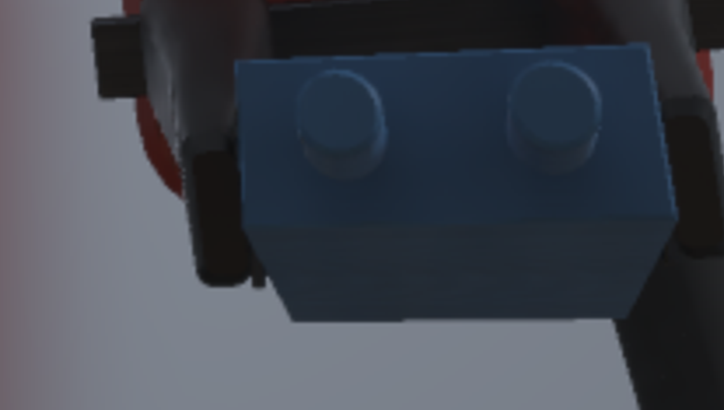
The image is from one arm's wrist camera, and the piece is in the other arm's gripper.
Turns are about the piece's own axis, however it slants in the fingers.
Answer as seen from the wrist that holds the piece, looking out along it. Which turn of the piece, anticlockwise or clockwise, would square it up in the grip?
Clockwise

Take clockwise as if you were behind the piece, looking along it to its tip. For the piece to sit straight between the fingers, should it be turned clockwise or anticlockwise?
Clockwise
